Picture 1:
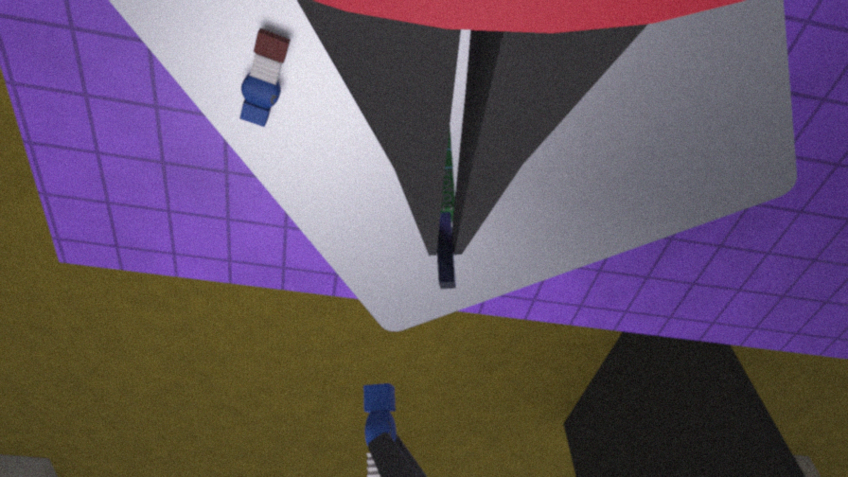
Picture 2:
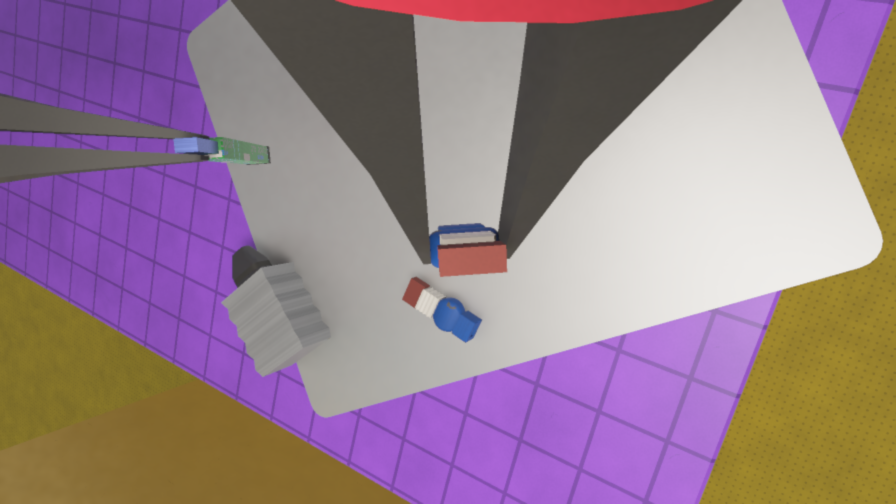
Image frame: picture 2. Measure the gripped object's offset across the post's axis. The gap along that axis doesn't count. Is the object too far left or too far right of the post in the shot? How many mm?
Right, 92 mm

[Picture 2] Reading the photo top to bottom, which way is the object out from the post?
Toward the bottom
